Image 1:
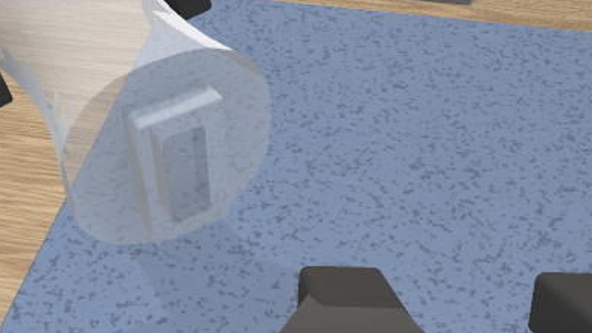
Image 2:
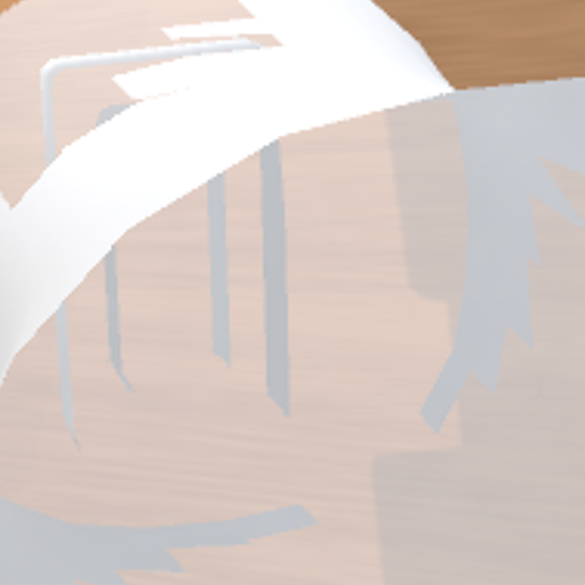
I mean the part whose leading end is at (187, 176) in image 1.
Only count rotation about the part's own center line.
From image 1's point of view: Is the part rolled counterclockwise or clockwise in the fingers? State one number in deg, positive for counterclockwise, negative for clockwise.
-7

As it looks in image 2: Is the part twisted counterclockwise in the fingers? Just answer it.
yes

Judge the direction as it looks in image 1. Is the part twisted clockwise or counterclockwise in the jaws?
clockwise

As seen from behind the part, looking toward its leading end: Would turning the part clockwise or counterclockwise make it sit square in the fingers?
clockwise

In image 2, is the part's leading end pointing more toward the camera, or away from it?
away
